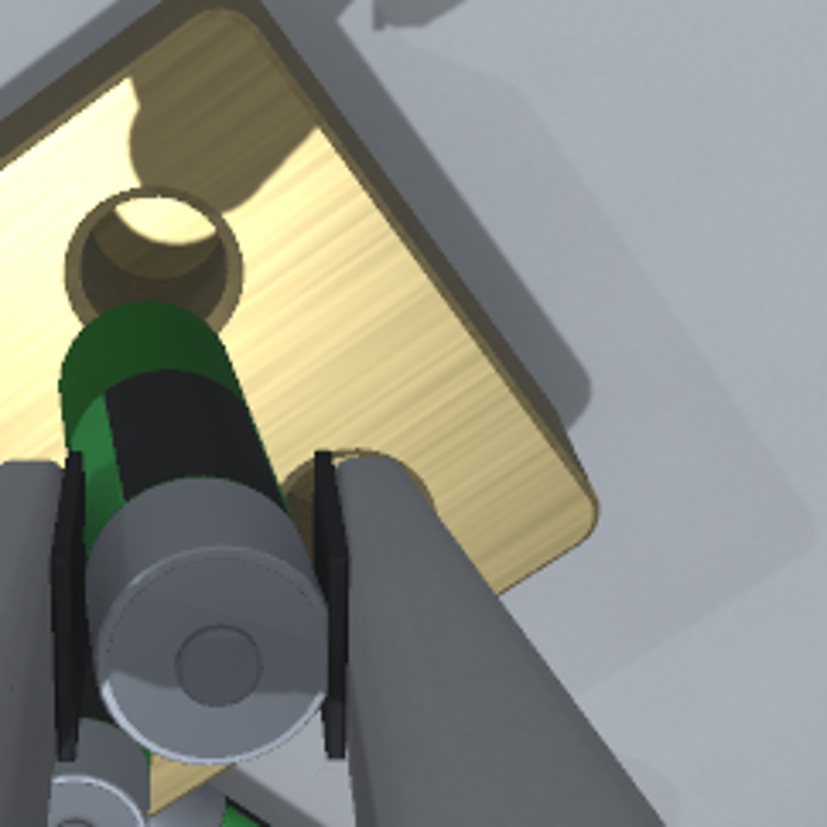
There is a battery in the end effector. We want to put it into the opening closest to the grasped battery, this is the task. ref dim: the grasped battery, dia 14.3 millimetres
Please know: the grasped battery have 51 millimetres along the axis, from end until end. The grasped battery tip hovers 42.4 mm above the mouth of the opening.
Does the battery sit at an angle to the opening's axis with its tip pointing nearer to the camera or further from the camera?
further
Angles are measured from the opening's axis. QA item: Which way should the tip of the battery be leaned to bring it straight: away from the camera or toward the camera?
The tip should be leaned 1.8° toward the camera.
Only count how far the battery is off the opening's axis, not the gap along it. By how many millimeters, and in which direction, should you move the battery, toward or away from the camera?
4 mm away from the camera
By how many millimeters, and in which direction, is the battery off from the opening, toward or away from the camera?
4 mm toward the camera
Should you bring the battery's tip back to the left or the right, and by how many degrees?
The right, 6.0°
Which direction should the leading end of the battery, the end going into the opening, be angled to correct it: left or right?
right
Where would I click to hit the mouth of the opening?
[153, 273]
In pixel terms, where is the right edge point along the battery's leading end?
[232, 386]
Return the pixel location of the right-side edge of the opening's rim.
[228, 278]
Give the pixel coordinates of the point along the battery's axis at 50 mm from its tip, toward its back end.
[217, 660]
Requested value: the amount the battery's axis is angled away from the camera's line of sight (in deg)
19.5°
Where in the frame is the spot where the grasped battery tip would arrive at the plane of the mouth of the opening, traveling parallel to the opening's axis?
[155, 238]
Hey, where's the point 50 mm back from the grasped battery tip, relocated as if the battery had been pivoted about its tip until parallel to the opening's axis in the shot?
[126, 681]
